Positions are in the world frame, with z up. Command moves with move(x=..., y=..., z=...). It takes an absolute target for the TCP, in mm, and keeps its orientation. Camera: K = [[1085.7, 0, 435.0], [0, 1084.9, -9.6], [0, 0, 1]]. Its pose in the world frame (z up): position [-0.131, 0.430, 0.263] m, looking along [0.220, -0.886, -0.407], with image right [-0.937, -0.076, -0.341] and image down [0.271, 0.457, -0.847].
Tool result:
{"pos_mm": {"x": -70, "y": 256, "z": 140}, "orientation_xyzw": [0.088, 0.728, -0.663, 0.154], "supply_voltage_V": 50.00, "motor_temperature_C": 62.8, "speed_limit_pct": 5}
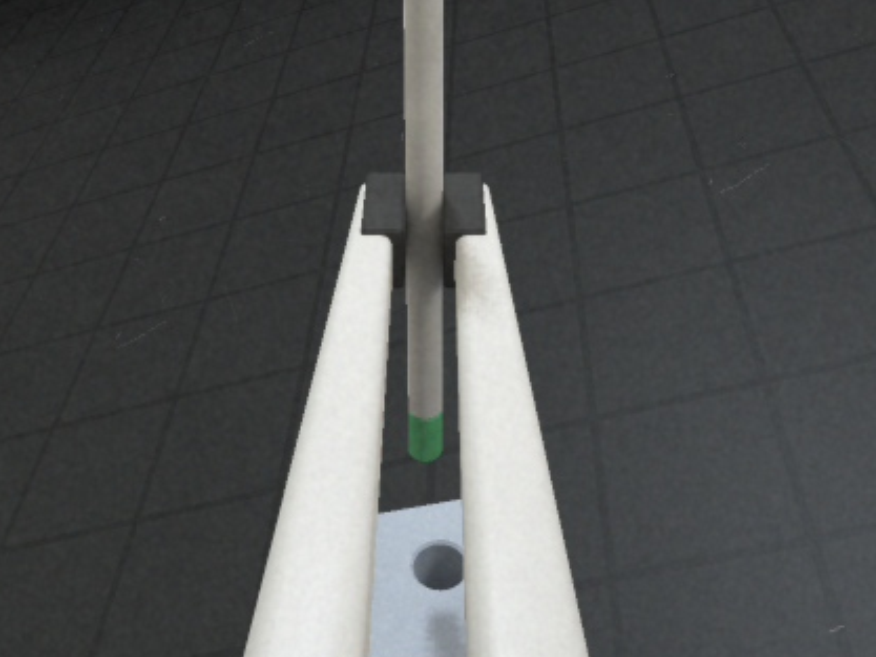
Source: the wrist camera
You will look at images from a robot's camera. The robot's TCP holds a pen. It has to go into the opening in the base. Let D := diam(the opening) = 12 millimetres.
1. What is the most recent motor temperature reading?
62.8 C
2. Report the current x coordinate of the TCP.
-70 mm
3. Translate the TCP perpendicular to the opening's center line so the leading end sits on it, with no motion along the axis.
move(x=-73, y=256, z=139)
